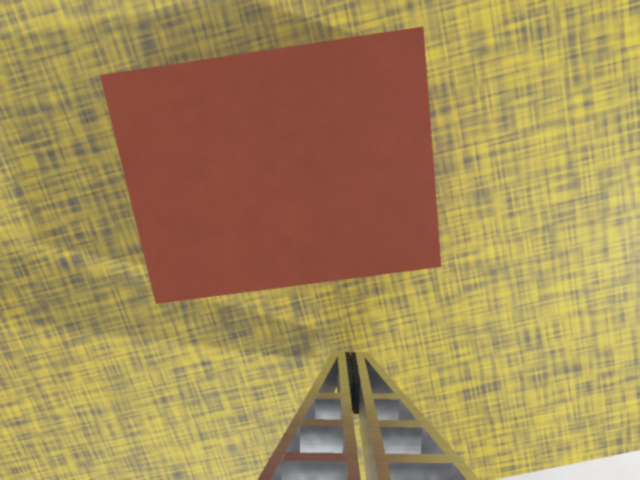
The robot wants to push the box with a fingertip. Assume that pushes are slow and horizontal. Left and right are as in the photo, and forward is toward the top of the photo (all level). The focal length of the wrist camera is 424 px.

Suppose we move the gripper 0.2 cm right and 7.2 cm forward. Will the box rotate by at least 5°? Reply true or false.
true
